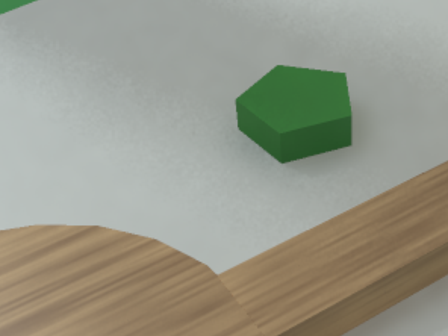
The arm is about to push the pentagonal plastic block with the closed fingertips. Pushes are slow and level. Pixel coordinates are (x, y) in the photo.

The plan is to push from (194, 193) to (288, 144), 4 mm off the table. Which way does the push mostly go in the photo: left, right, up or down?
right

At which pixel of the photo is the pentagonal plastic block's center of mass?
(298, 111)

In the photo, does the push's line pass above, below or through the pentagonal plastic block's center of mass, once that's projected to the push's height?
Below it

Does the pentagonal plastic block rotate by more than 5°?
Yes
